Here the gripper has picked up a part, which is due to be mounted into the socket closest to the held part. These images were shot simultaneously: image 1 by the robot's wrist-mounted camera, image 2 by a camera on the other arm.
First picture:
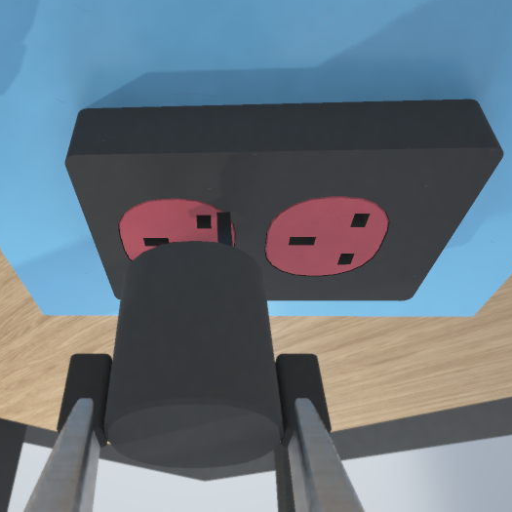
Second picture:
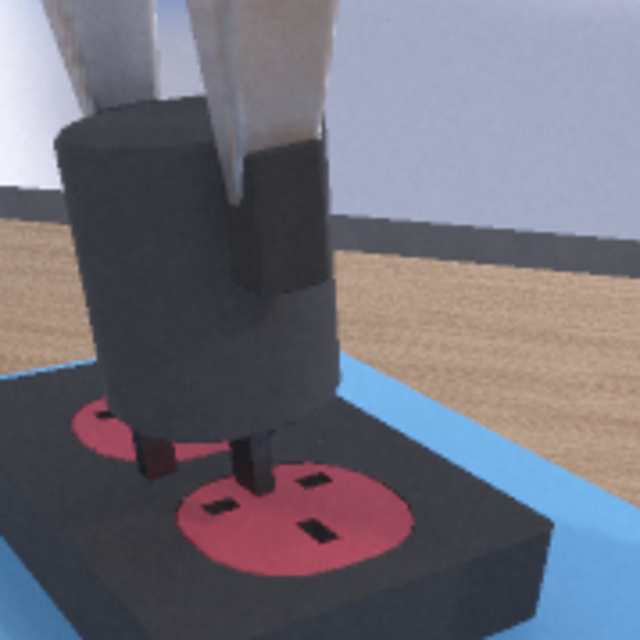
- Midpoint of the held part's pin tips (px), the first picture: (194, 244)
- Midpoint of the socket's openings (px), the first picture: (177, 241)
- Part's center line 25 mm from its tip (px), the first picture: (194, 308)
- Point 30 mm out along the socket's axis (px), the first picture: (172, 319)
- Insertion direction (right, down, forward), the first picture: [0.03, -0.81, 0.58]
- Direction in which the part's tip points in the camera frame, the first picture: [0.00, -0.74, 0.68]
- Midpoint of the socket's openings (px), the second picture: (295, 513)
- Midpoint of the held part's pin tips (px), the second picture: (233, 472)
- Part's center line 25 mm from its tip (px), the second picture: (217, 346)
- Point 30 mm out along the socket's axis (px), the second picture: (302, 365)
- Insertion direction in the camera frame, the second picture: [-0.03, 0.85, 0.53]
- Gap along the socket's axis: 8.4 mm
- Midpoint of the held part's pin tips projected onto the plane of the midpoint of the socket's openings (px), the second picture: (233, 511)
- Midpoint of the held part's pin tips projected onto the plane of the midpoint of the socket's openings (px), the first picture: (194, 223)
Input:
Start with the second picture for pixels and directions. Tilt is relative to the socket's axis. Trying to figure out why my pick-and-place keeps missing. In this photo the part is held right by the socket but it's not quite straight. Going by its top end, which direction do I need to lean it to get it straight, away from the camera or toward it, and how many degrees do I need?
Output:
Away from the camera, 2°
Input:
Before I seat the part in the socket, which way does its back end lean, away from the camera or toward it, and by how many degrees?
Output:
Toward the camera, by 2 degrees.
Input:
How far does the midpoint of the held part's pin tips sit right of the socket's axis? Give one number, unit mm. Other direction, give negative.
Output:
-11.9
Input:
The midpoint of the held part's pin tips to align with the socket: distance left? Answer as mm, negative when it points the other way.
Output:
-11.9
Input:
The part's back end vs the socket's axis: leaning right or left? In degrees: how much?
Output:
7 deg left
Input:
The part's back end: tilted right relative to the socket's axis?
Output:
No
